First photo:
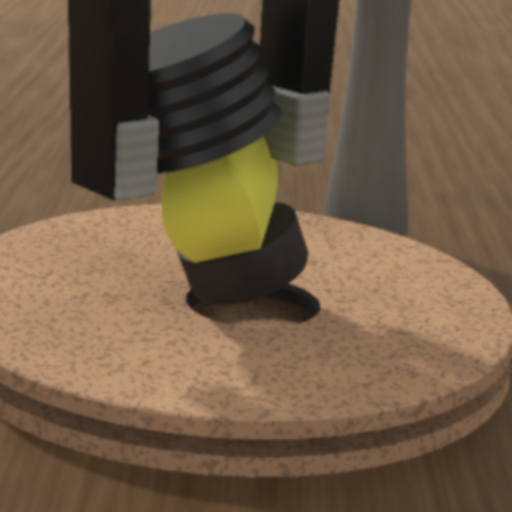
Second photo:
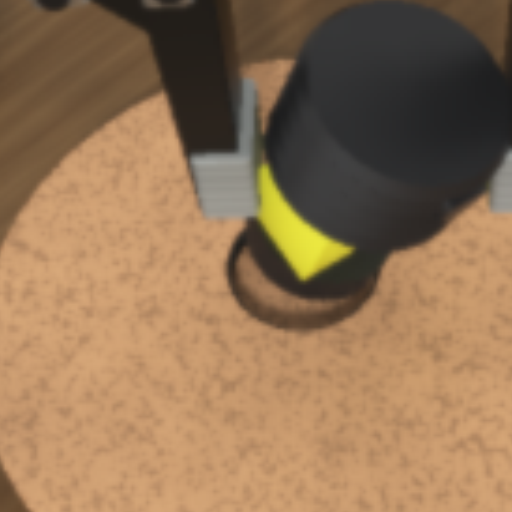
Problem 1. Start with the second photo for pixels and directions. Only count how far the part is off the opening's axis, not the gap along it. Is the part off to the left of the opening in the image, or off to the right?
It's off to the right.
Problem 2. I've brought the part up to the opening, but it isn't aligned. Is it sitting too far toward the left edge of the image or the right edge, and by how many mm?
The right edge, 2.3 mm
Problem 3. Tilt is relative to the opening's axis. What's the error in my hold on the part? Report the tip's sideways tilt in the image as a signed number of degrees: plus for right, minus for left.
-18°
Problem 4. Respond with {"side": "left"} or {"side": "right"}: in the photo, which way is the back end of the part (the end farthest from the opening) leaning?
{"side": "right"}
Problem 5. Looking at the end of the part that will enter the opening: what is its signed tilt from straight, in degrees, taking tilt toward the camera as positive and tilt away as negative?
-12°
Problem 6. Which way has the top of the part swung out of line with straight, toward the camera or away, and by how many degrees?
Toward the camera, 12°
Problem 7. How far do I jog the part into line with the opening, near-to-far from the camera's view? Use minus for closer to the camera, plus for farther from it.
-0.9 mm
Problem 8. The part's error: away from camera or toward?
Away from the camera.
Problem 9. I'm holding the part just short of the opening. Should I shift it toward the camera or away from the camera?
I should shift it toward the camera.
